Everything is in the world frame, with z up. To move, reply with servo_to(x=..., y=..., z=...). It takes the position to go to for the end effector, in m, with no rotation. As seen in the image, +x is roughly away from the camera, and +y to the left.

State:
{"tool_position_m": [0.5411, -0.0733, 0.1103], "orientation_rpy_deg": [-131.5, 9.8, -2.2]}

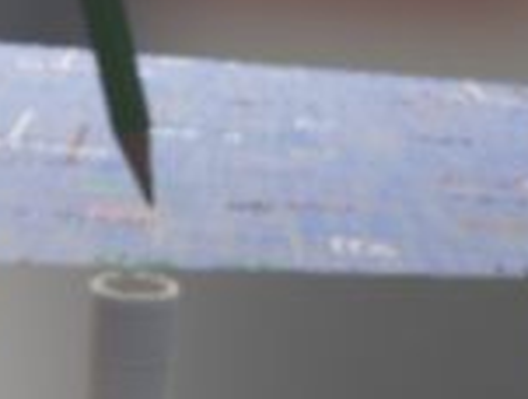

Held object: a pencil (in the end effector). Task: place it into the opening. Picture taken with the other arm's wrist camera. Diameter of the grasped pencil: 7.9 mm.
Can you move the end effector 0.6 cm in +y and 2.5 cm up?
servo_to(x=0.5411, y=-0.0673, z=0.1353)
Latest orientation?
[-131.5, 9.8, -2.2]
